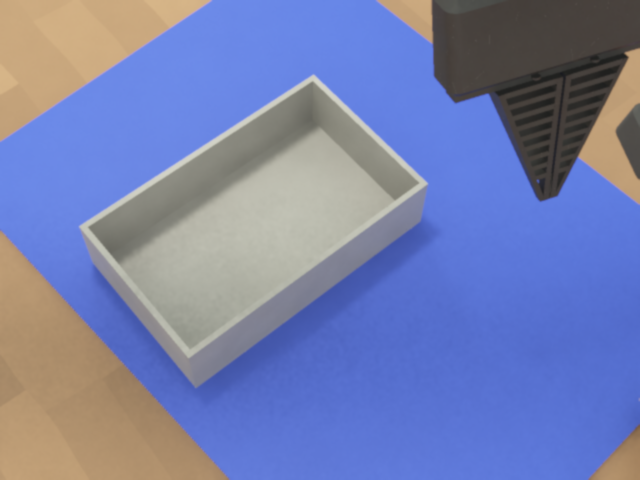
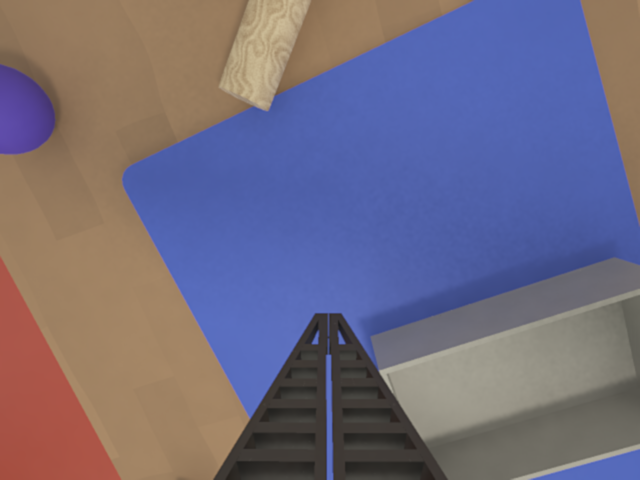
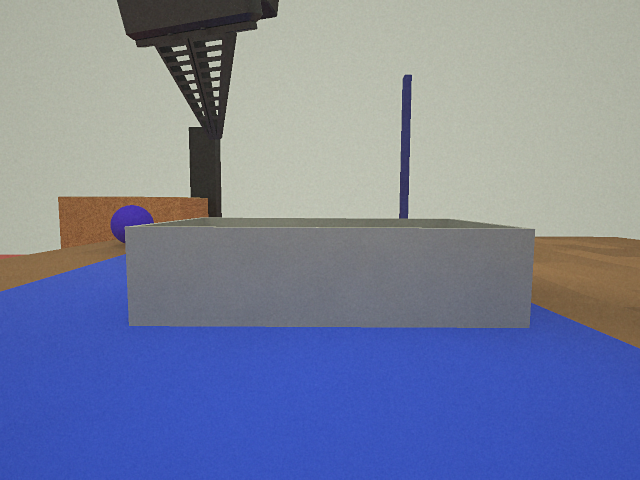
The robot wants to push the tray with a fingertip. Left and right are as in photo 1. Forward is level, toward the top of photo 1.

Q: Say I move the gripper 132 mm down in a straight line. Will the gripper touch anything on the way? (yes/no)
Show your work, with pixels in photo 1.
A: Path of the gripper's tip: (546, 196) to (506, 298)
Height above the table: 123 mm to -9 mm
After 123 mm, a finger hits the table at (506, 289).
Answer: yes
